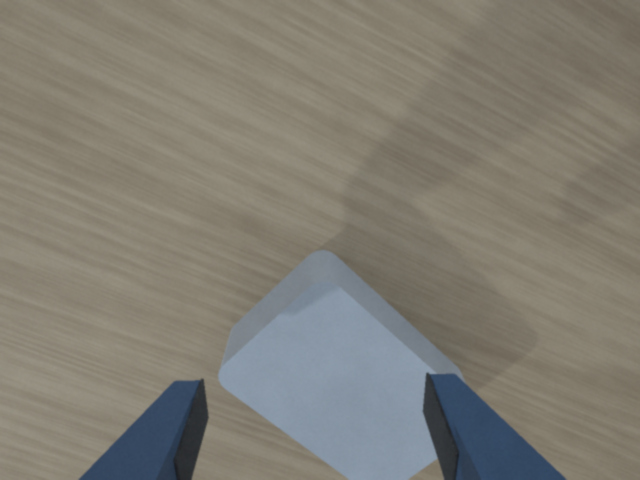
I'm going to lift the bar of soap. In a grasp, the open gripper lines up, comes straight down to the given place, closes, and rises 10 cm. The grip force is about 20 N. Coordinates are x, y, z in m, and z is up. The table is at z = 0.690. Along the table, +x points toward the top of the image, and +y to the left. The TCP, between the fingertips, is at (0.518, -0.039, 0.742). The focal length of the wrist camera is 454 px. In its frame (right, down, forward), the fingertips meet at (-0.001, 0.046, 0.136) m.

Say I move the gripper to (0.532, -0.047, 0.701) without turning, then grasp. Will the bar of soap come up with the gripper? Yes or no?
No
